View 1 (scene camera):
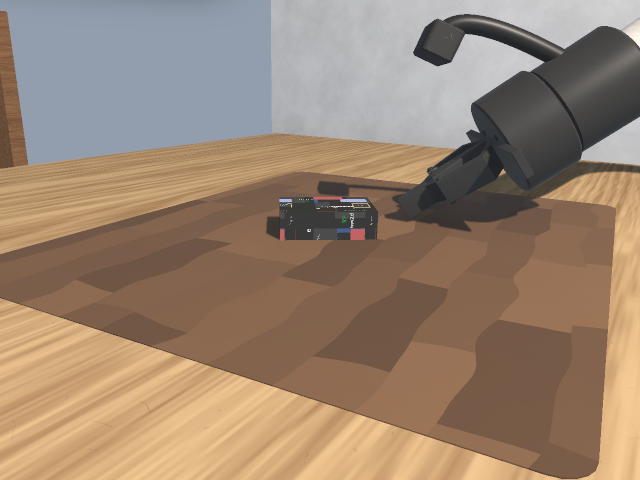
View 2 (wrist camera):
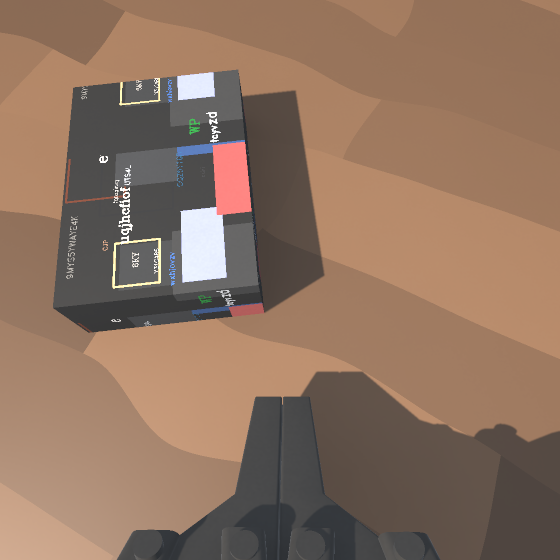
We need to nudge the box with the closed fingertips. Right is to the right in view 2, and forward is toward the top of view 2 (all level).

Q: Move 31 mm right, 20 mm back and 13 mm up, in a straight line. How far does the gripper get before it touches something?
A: All the way

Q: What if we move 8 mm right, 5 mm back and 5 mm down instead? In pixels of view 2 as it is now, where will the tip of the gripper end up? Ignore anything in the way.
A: [318, 446]
